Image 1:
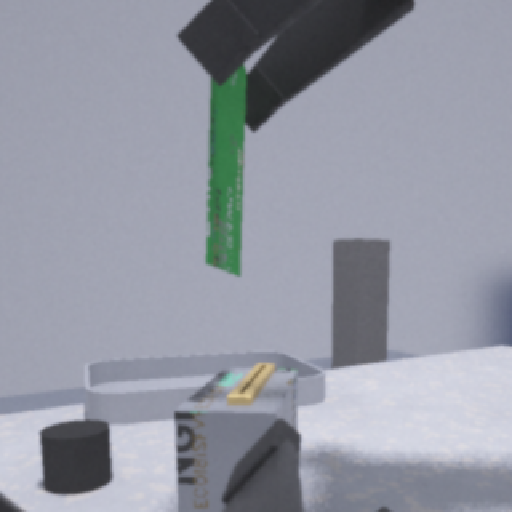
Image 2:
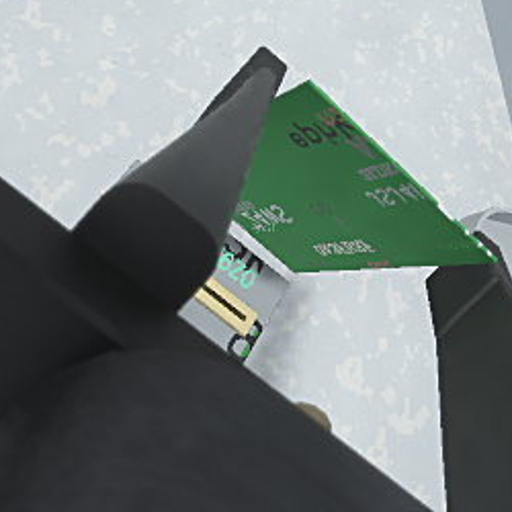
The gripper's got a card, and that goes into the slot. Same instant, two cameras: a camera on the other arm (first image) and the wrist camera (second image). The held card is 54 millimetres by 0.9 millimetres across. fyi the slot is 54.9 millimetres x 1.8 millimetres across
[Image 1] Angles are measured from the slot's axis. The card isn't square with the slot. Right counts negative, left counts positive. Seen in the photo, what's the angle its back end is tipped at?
-3°

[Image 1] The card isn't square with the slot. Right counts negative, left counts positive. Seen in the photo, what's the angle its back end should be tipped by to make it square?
3°

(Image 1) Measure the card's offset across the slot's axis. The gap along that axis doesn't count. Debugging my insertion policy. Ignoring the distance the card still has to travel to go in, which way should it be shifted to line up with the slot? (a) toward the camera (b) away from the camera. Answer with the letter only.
b

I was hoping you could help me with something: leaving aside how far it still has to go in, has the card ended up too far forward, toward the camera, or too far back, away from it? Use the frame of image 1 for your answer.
forward

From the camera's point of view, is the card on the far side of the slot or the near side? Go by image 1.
The near side

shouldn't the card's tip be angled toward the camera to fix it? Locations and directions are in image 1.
no

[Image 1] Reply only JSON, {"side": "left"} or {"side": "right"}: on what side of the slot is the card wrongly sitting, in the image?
{"side": "left"}

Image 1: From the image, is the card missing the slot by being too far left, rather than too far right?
Yes
